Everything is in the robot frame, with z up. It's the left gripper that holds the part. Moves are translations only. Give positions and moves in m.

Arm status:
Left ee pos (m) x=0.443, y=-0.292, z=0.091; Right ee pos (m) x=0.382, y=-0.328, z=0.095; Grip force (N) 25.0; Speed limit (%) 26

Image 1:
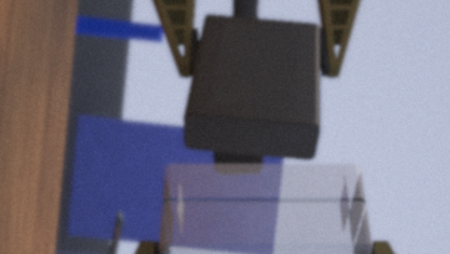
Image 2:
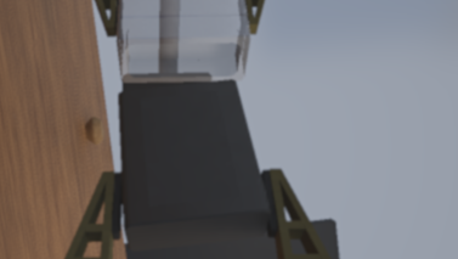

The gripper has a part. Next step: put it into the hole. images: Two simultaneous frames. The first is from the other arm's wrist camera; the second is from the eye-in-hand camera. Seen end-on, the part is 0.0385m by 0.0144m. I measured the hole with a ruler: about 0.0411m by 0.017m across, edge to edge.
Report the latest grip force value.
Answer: 25.0 N
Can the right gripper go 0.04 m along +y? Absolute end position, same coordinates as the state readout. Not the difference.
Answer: x=0.382, y=-0.288, z=0.095
